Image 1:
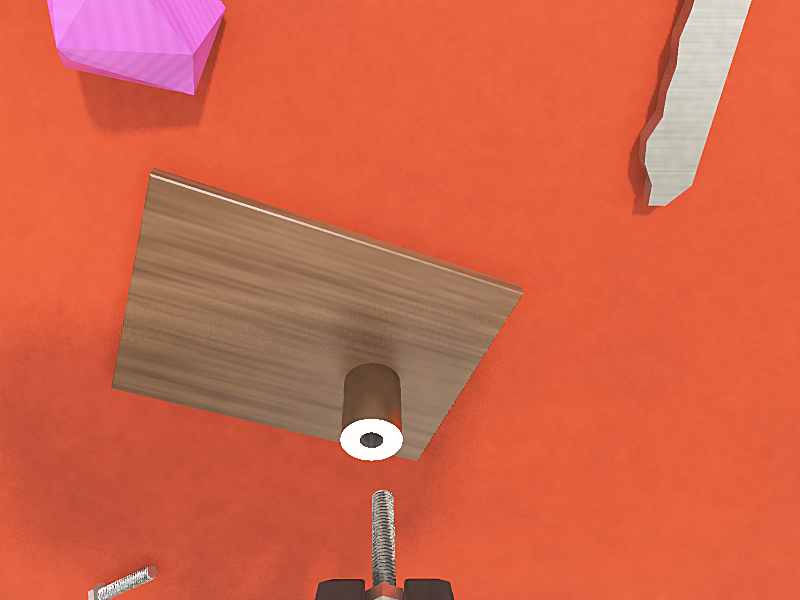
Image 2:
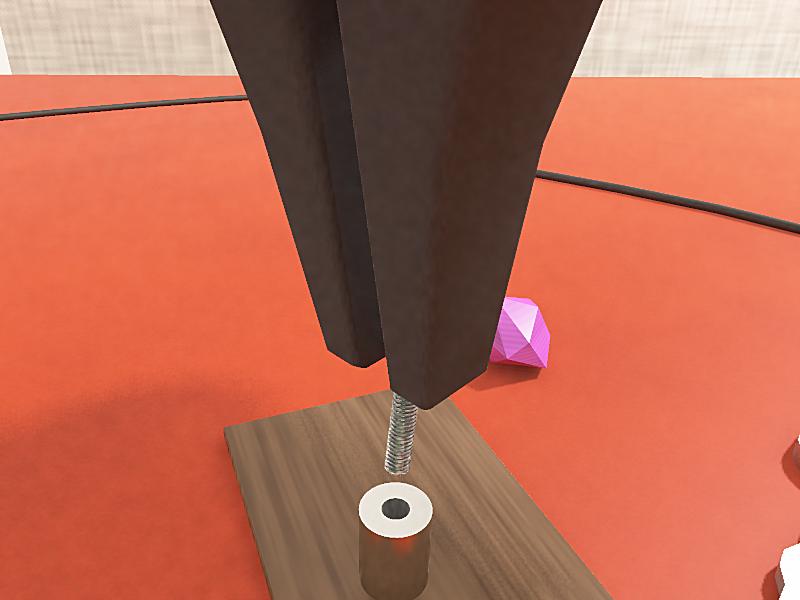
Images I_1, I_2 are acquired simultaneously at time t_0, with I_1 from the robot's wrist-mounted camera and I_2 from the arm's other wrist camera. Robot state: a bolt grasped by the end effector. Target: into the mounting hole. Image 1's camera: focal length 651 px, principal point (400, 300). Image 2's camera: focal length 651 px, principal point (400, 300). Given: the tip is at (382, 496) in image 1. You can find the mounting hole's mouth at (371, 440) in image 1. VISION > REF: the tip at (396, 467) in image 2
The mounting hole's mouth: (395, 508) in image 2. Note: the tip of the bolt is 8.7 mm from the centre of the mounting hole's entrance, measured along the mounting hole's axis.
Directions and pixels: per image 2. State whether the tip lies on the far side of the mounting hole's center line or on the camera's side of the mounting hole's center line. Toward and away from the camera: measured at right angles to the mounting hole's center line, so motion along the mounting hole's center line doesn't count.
Camera's side

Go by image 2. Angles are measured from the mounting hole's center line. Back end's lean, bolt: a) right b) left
a

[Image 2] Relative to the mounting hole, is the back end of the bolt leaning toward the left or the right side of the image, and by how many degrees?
Toward the right side, 5.0 degrees

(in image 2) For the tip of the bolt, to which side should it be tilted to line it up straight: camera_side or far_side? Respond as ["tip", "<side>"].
["tip", "far_side"]

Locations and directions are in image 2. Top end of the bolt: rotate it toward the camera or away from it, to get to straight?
Toward
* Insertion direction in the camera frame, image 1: [-0.02, -0.61, 0.79]
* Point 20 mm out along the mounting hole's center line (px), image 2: (399, 375)
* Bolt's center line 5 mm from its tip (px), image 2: (401, 431)
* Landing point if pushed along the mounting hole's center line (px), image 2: (395, 522)
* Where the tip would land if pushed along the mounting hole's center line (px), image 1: (382, 447)
